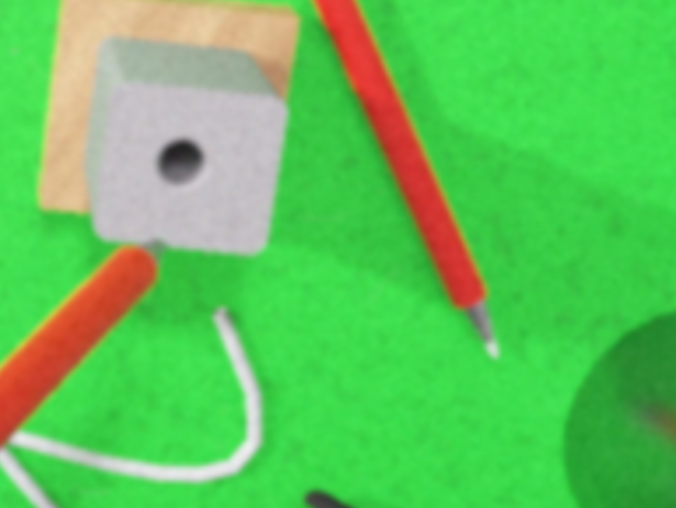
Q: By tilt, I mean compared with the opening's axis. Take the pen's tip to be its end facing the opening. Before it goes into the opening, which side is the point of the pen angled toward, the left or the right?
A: It's angled toward the right.
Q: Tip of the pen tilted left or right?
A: Right
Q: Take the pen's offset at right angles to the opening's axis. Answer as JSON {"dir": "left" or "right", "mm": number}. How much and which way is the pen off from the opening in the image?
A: {"dir": "left", "mm": 6.9}
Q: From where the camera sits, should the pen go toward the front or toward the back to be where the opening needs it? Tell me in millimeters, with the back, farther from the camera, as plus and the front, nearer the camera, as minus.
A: -1.9 mm
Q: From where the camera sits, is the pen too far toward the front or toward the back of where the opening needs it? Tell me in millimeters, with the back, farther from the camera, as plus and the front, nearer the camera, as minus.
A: +1.9 mm
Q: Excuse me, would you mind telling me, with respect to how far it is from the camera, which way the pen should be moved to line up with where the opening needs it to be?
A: Nearer the camera
